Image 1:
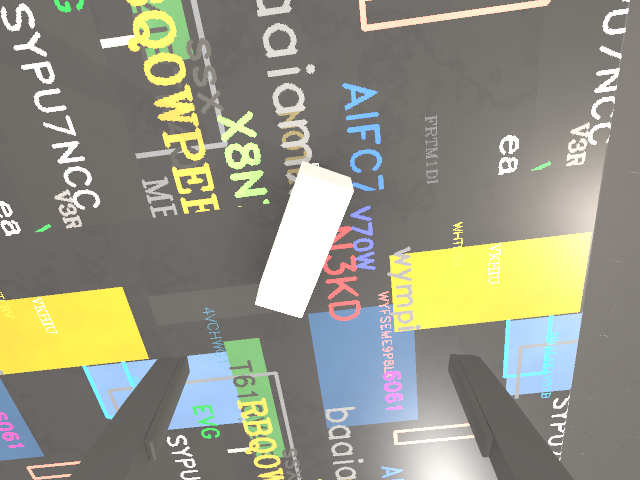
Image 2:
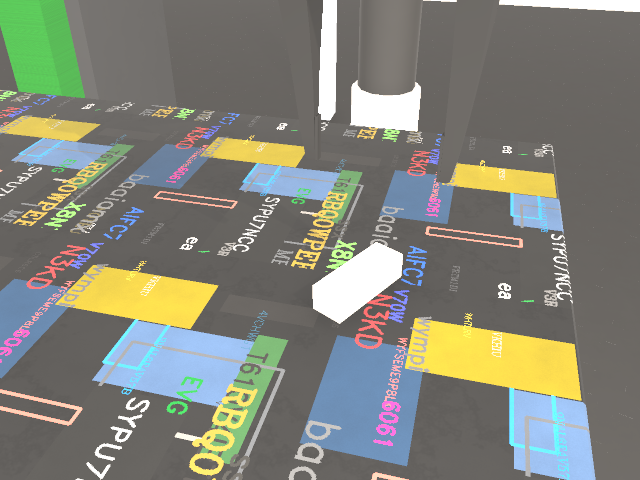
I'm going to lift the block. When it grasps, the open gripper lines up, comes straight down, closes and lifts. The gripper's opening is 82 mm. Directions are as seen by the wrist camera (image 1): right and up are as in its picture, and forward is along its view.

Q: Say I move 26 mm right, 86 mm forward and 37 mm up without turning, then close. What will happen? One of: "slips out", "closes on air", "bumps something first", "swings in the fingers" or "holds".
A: bumps something first

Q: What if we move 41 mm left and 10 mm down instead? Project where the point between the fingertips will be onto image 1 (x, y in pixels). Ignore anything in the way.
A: (188, 393)

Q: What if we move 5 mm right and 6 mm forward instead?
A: (334, 358)
